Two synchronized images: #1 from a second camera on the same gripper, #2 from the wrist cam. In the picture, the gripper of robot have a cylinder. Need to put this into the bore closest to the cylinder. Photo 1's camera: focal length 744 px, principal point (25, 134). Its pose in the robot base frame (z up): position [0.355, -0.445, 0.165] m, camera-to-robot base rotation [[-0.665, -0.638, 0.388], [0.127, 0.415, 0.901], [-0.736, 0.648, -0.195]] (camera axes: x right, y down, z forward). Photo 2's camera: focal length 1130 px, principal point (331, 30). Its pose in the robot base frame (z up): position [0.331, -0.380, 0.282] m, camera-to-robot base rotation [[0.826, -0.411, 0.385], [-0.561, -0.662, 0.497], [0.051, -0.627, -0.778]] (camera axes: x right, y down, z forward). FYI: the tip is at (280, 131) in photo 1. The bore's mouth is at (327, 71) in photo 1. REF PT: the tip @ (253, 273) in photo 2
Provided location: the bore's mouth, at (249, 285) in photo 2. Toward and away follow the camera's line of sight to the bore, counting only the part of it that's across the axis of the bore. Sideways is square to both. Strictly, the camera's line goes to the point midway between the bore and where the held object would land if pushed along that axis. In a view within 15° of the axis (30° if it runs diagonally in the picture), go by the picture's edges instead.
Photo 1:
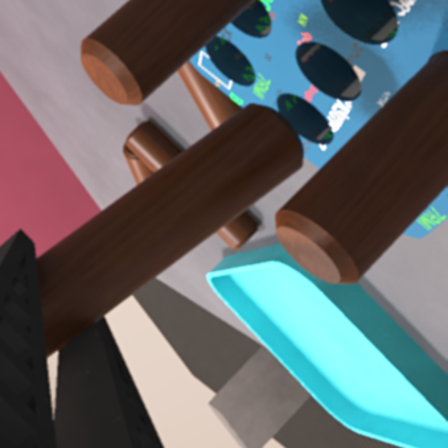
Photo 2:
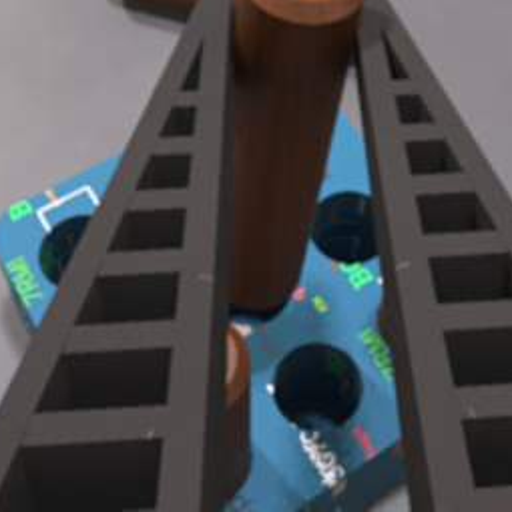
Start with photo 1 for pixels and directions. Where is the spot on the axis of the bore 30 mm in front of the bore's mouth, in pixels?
(235, 159)
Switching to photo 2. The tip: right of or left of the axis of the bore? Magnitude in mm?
0.9 mm right
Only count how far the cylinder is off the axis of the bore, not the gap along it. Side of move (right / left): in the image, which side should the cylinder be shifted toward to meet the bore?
Left
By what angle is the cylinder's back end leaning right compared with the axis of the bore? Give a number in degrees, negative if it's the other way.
5.5
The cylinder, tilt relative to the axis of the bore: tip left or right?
left
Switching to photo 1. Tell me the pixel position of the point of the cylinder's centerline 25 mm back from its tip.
(185, 201)
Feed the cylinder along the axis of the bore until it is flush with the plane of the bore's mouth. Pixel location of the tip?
(349, 64)
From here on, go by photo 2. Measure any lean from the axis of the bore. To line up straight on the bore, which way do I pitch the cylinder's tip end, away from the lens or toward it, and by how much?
Away from the lens, 5.4°
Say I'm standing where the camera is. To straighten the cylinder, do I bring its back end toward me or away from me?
Toward
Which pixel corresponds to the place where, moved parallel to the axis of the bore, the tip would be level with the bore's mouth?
(254, 324)
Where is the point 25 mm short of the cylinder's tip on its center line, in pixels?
(268, 190)
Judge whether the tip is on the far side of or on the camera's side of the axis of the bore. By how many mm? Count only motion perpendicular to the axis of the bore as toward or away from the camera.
8.3 mm to the camera's side
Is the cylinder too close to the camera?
Yes.
